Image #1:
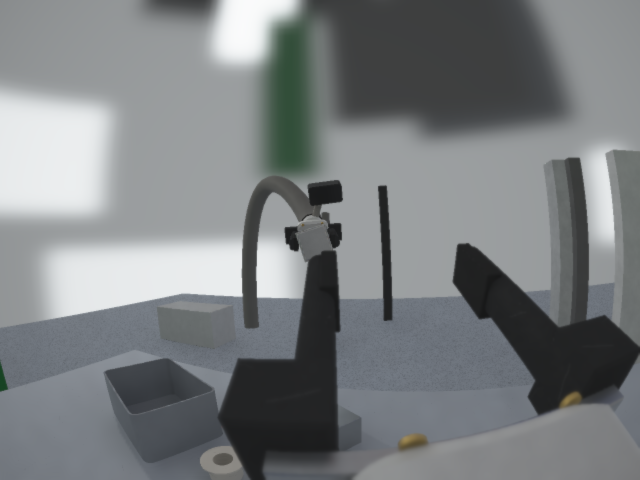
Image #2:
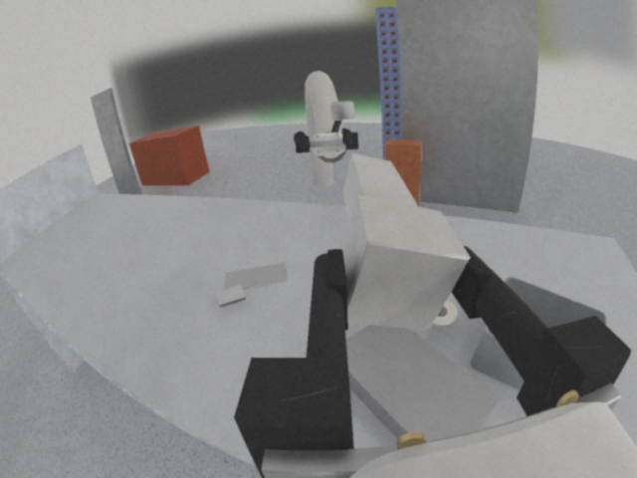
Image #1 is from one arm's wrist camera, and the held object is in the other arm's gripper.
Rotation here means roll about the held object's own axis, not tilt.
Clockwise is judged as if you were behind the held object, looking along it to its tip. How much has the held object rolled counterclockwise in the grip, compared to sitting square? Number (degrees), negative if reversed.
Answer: -14

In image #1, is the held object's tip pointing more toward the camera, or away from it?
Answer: Toward

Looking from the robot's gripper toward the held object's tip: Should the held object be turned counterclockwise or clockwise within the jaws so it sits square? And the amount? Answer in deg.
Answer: 14 degrees counterclockwise

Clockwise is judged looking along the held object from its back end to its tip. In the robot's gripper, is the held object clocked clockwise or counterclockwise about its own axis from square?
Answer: Clockwise
